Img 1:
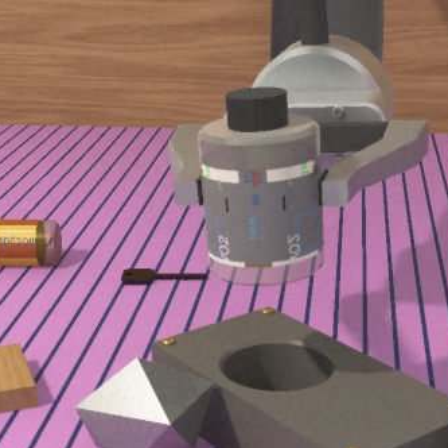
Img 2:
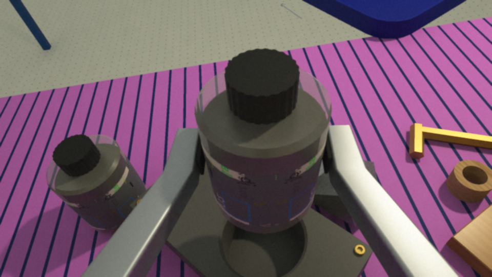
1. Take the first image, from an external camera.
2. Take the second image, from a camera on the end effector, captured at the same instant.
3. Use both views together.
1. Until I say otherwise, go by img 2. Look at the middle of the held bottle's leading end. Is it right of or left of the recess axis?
Right

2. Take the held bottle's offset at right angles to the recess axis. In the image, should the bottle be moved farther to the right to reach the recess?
No

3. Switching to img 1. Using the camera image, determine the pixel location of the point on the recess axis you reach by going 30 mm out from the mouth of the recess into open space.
[278, 298]

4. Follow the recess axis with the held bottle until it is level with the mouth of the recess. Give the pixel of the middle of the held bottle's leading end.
[266, 367]

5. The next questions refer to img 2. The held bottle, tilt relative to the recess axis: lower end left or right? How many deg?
4 degrees left

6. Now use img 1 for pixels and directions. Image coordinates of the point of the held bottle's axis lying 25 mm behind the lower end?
[263, 207]

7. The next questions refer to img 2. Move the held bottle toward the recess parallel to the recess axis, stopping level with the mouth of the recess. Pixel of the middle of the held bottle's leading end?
[269, 228]

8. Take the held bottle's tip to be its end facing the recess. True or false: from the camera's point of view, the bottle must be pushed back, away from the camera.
False

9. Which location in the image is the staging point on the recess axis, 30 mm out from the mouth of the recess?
[257, 211]

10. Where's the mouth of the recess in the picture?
[262, 236]

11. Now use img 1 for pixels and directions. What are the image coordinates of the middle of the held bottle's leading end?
[266, 267]

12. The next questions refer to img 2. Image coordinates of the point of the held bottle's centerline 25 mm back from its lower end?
[263, 156]

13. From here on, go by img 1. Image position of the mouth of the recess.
[278, 363]

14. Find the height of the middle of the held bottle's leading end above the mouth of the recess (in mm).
44.7

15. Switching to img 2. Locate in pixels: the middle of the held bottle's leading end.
[263, 188]
